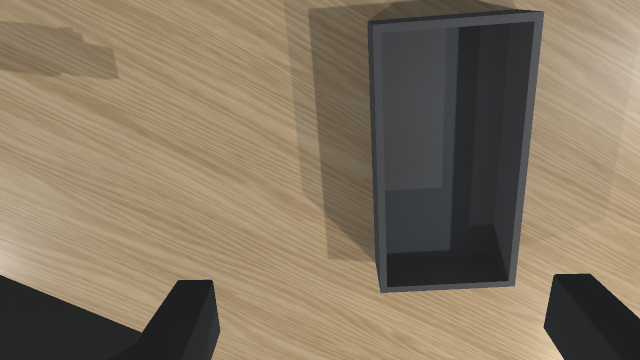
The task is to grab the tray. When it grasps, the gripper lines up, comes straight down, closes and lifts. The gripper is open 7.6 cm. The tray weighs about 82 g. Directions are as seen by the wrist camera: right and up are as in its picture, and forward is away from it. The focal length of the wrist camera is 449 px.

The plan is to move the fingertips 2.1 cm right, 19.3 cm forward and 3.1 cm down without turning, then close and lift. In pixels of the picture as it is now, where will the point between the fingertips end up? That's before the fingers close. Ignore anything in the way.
(373, 270)

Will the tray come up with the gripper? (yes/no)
no

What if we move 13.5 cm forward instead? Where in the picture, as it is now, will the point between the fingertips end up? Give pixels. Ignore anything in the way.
(346, 234)

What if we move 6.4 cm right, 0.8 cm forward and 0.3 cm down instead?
(633, 308)
